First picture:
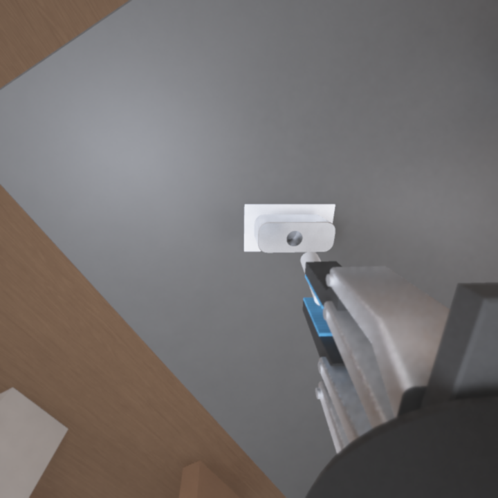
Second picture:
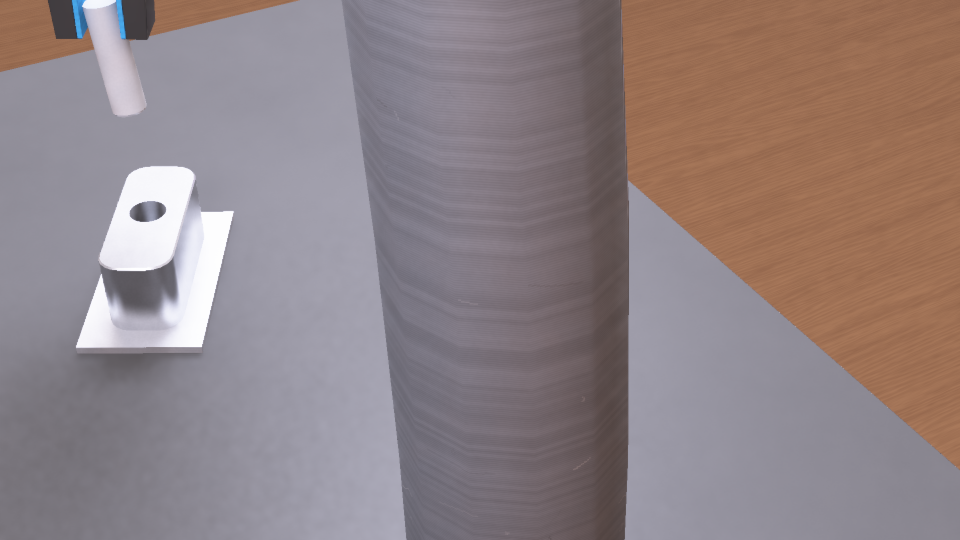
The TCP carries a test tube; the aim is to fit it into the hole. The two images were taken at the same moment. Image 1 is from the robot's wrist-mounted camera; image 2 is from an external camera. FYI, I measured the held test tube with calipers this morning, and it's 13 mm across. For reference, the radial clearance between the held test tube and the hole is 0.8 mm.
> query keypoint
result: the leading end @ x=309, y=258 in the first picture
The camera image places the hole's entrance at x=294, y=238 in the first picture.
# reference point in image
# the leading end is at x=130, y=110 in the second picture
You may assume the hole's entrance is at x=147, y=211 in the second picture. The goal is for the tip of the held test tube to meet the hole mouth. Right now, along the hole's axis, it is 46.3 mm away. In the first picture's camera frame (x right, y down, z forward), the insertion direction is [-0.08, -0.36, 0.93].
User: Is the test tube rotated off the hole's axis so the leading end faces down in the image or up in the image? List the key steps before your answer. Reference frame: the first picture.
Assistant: Leading end at x=309, y=258
10 mm back along its center line: x=312, y=266
If it were straight, that would be at x=314, y=264
The difference has a component of 1.5 px down in the image
At about 1.34 px/mm, that's 1.5 / 1.34 = 1.1 mm
Its tail end leans asin(1.1 / 10) = 6° that way, so its leading end points up in the image
Answer: up

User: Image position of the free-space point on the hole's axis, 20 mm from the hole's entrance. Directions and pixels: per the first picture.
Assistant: x=300, y=246

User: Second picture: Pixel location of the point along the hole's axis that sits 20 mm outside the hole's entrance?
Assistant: x=140, y=169

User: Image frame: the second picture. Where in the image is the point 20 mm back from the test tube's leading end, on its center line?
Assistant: x=116, y=62

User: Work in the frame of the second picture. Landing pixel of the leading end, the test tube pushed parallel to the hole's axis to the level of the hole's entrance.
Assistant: x=148, y=209

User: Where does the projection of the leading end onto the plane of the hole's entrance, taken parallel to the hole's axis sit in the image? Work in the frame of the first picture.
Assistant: x=292, y=238

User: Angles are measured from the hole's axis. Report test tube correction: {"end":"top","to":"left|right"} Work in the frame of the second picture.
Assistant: {"end":"top","to":"right"}

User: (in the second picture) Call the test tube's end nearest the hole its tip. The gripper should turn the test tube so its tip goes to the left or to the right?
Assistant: So the tip goes to the left.
